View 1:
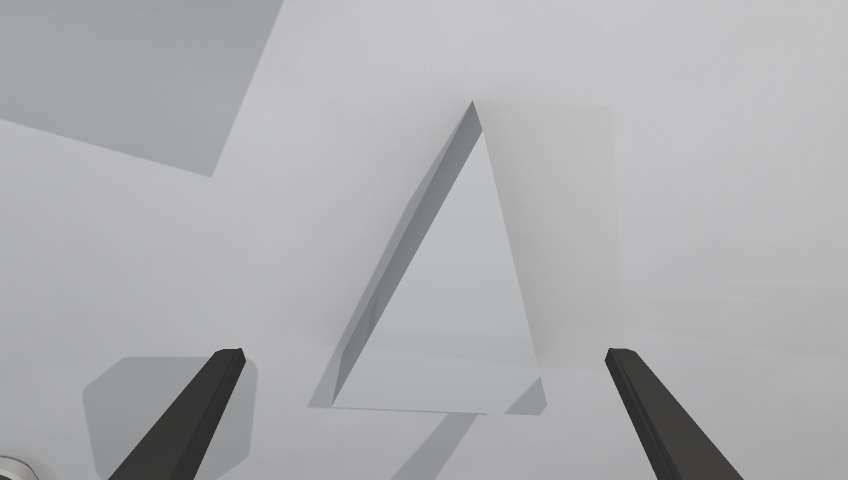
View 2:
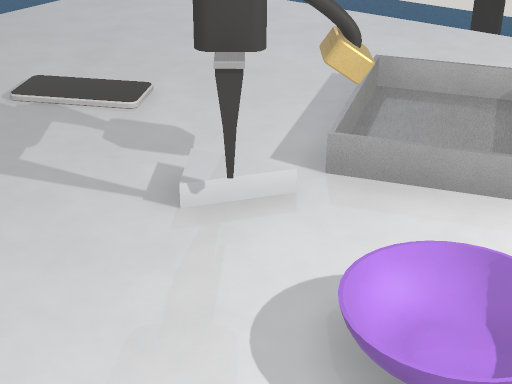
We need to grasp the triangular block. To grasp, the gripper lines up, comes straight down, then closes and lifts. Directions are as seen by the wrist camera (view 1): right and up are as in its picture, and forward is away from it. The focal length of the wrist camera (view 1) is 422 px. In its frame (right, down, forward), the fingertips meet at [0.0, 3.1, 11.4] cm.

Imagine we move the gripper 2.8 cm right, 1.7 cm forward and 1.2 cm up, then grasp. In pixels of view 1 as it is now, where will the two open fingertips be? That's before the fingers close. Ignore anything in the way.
[356, 302] and [670, 301]

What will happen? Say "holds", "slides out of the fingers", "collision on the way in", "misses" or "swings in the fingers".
holds

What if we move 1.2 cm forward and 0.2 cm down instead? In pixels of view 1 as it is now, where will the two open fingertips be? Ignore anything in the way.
[261, 349] and [588, 349]

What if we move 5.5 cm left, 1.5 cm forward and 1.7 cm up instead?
[86, 284] and [405, 284]
